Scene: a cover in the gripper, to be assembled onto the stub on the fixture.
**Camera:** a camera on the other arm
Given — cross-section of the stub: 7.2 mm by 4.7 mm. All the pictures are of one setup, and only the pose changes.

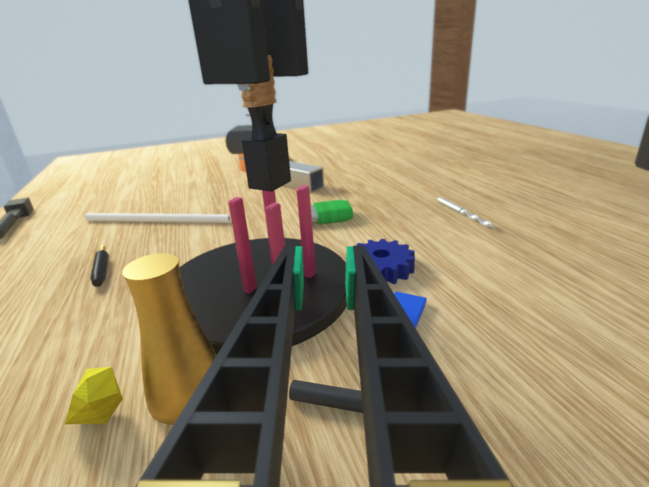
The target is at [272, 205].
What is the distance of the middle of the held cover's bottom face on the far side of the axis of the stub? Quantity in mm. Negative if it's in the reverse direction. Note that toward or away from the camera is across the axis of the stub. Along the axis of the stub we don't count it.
0.0
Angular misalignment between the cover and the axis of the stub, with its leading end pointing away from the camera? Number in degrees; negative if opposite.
0
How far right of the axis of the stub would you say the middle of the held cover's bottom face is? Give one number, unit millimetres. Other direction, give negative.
0.0
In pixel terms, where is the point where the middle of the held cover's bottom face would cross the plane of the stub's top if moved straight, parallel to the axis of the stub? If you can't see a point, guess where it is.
[272, 205]

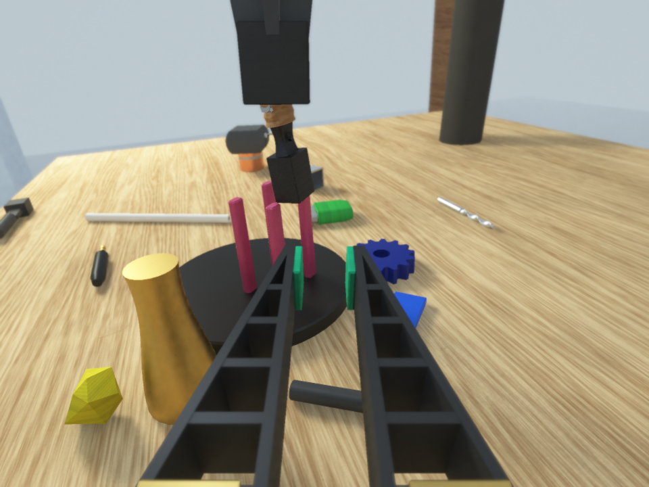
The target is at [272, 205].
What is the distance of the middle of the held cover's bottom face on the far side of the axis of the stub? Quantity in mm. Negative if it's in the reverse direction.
+4.8
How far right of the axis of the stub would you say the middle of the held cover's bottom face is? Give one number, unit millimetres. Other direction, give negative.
+10.6
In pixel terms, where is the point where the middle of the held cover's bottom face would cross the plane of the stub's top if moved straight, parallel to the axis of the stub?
[295, 198]

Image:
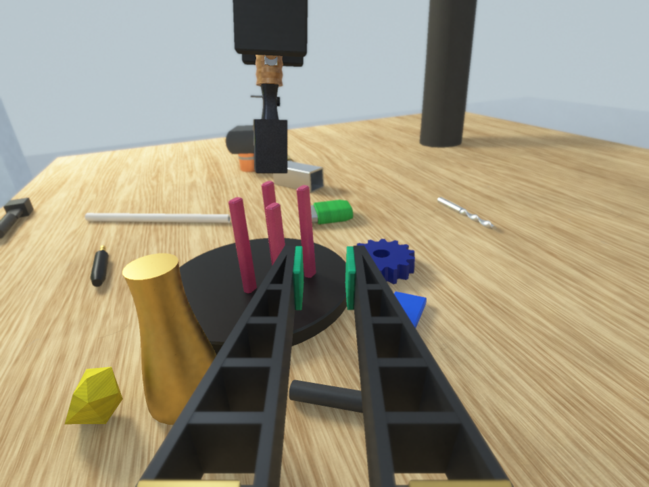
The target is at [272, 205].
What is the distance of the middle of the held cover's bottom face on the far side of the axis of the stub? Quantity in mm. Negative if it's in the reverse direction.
-4.8
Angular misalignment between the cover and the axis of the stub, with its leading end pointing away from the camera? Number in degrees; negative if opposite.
-10
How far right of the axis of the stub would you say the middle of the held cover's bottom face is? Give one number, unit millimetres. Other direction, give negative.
+0.8
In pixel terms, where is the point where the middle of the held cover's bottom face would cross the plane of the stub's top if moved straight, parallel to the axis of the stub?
[275, 208]

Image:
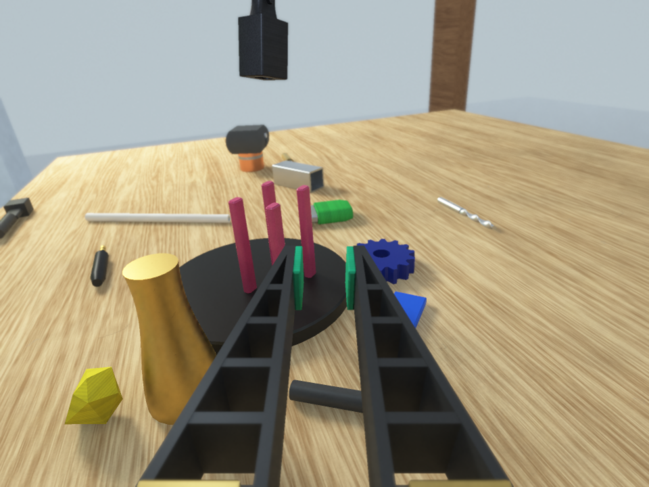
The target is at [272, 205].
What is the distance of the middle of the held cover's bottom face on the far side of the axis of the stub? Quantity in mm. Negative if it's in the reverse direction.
+4.0
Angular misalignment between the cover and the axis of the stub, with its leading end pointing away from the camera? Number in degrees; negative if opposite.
-9
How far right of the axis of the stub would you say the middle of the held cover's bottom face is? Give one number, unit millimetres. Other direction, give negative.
+2.6
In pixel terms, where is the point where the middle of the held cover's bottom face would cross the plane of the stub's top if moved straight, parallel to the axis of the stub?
[278, 201]

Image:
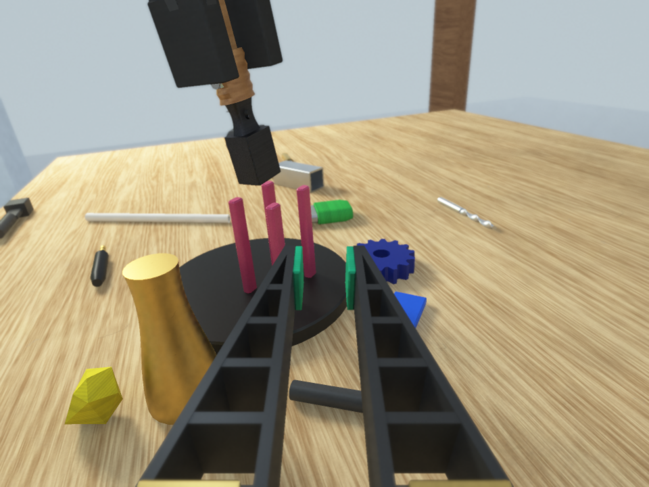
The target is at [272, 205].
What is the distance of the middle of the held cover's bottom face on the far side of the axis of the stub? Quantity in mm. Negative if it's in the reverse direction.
+2.8
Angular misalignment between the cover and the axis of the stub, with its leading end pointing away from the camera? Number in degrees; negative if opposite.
+3
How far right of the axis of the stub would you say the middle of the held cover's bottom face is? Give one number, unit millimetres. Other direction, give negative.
-4.0
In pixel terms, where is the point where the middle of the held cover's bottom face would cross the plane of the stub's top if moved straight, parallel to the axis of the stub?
[263, 203]

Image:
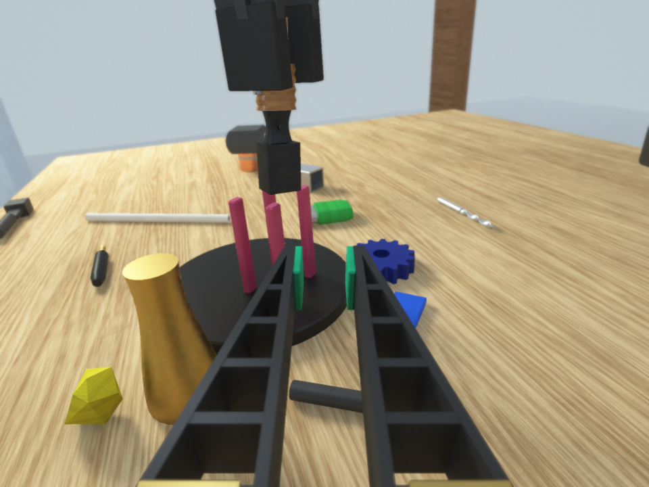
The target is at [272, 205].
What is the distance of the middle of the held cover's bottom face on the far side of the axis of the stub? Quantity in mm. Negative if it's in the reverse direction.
+0.9
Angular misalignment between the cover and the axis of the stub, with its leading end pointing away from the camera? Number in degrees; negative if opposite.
-4
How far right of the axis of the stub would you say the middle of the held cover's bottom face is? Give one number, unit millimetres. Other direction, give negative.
+4.0
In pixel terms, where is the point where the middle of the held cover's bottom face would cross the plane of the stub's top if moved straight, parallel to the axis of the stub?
[281, 203]

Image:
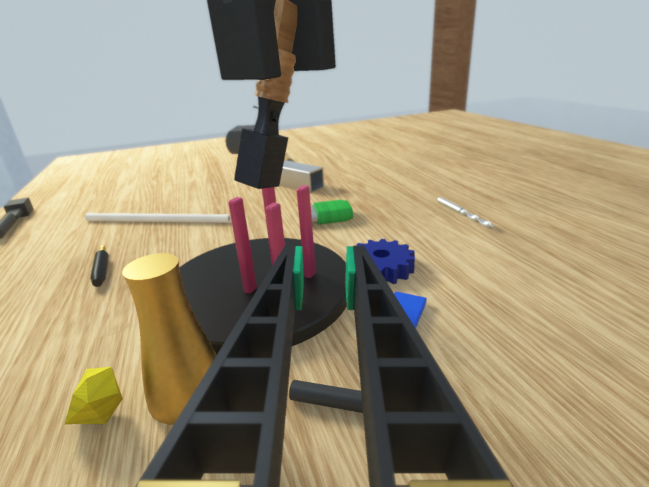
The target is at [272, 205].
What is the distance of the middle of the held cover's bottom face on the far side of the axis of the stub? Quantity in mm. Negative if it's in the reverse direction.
-7.8
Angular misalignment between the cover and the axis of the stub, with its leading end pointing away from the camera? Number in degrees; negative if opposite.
-5
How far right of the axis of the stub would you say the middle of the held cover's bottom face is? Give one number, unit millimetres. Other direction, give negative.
-5.4
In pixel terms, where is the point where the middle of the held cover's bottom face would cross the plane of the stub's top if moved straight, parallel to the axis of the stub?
[261, 212]

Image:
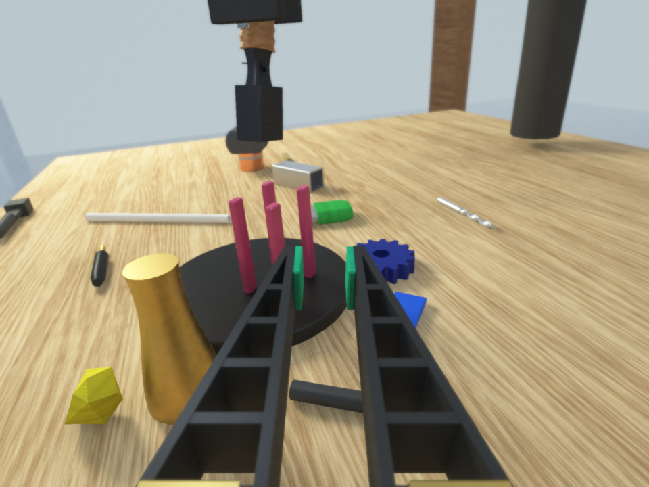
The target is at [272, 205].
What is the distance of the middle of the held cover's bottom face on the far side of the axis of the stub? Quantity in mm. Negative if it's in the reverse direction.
-0.7
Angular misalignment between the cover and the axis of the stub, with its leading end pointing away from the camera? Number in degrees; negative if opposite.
-7
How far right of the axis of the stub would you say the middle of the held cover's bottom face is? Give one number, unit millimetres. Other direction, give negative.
-1.7
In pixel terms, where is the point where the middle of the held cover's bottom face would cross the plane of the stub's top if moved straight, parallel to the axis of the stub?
[269, 206]
